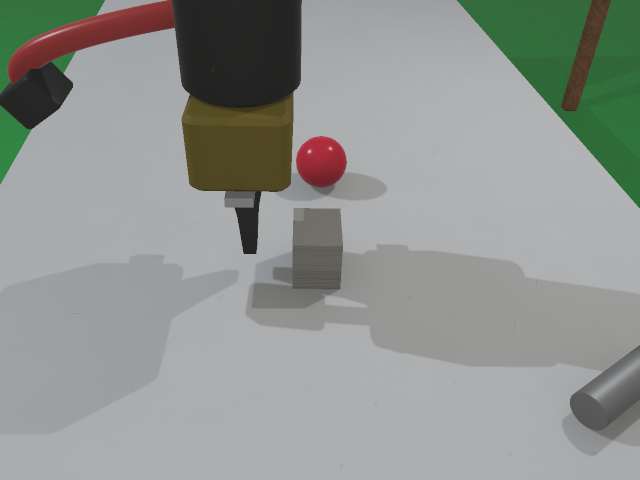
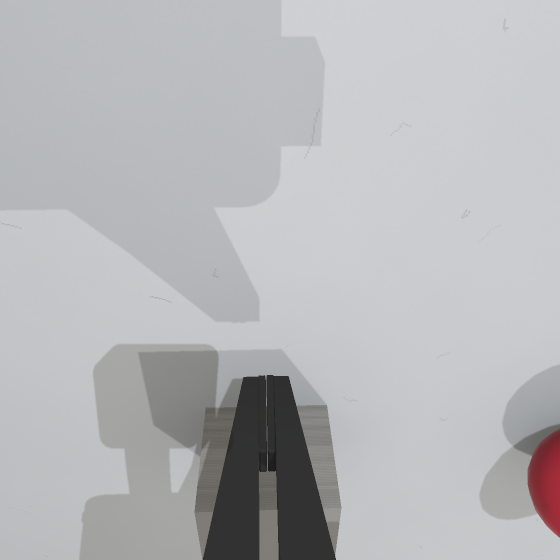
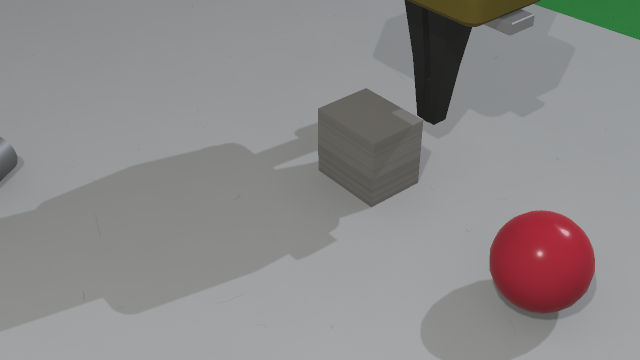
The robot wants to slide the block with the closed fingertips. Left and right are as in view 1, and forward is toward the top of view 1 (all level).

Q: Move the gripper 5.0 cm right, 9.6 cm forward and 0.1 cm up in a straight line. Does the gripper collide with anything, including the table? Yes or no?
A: Yes
